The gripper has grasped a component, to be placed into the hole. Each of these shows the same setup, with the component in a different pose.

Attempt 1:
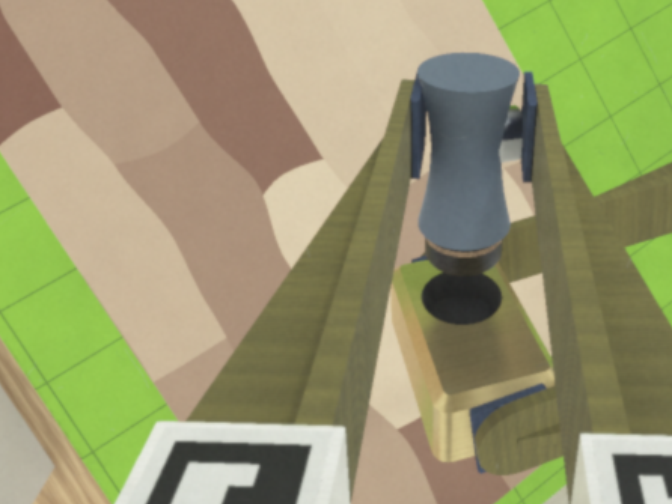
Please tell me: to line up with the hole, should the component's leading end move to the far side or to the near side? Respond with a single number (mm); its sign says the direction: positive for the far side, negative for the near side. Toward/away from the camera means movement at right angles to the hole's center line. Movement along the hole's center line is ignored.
-1

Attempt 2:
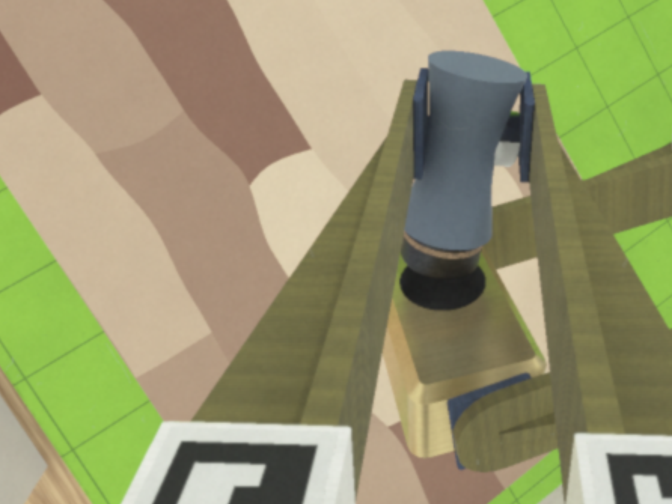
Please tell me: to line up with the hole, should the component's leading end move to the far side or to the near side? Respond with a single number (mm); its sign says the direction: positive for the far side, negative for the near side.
-3
